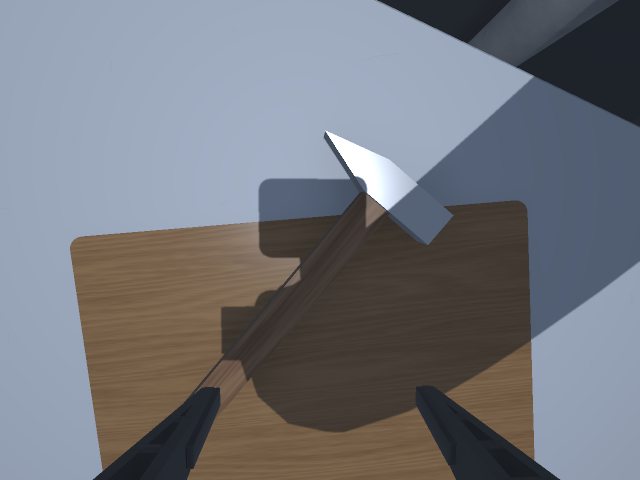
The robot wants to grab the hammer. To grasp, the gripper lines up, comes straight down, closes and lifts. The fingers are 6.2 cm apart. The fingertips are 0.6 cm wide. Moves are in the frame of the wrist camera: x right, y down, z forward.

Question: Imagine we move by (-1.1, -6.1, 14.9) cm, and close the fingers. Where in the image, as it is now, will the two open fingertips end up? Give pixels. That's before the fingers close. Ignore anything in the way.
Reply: (259, 222) and (347, 223)

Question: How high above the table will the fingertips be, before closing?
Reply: 1.0 cm

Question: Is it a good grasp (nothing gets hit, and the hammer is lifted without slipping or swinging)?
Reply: No

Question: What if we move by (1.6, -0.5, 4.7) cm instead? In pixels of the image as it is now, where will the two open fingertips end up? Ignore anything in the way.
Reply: (285, 342) and (425, 341)

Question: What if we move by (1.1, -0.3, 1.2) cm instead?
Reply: (259, 373) and (437, 372)

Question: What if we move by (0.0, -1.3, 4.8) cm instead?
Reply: (248, 321) and (388, 321)

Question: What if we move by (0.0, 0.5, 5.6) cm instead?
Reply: (252, 356) and (385, 356)

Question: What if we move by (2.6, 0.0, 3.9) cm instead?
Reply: (305, 358) and (452, 357)

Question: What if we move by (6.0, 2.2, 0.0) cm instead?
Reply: (409, 464) and (600, 461)

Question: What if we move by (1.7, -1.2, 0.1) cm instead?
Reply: (273, 356) and (466, 355)
